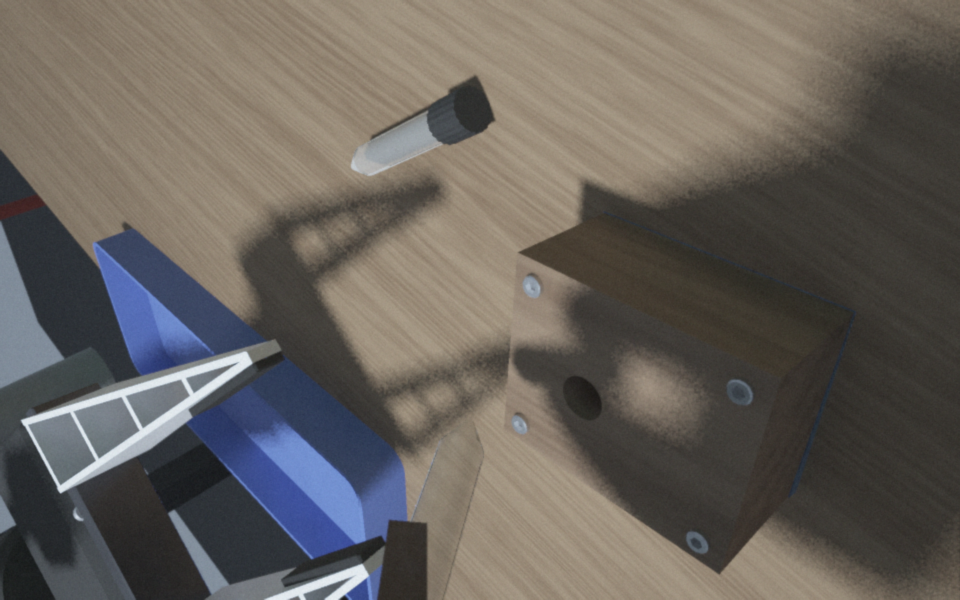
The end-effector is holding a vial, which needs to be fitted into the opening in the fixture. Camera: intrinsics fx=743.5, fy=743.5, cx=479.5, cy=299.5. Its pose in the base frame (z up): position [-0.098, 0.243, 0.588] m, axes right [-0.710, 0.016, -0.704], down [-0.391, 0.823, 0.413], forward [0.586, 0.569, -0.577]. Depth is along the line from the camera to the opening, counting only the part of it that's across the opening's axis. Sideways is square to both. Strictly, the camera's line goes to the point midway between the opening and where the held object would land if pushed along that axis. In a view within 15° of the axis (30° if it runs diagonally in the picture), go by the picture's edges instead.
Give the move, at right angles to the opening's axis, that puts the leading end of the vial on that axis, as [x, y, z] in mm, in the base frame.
[-14.2, -5.2, -0.4]
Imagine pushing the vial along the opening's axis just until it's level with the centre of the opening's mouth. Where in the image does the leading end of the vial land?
[529, 386]
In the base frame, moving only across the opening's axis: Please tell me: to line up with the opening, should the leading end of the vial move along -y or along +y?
-y
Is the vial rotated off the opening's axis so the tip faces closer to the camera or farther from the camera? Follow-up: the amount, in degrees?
Farther, 23°
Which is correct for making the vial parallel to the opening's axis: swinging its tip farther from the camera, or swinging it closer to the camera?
Closer
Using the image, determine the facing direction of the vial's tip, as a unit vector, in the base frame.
[0.56, 0.09, -0.83]
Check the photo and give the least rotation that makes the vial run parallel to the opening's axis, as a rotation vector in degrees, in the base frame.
[-1, 34, 3]
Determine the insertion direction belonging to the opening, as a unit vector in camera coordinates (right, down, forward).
[0.70, -0.34, 0.62]
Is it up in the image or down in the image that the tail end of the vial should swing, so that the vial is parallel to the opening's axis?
Up
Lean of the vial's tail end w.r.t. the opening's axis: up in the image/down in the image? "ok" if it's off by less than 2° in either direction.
Down
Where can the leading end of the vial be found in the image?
[469, 424]
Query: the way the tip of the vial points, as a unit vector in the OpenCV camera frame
[0.19, -0.48, 0.85]
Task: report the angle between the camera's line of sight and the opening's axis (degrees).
49°
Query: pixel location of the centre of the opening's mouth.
[582, 398]
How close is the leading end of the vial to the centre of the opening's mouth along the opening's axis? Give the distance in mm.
19 mm
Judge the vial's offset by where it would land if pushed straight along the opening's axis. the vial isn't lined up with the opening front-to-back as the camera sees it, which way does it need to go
forward, toward the camera
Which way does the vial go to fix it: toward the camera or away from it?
Toward the camera, 13 mm.
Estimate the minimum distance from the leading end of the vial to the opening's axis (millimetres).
15 mm
